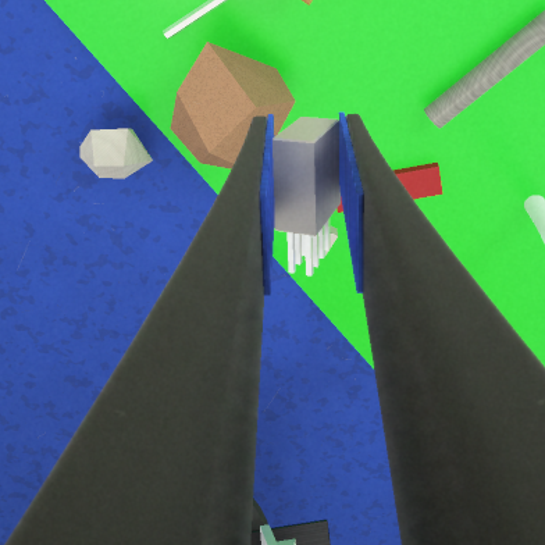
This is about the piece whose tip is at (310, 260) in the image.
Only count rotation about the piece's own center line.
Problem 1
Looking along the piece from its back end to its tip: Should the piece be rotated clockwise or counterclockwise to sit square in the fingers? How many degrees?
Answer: 21° counterclockwise
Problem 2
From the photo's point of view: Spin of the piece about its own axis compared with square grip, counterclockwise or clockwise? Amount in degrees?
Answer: 21° clockwise
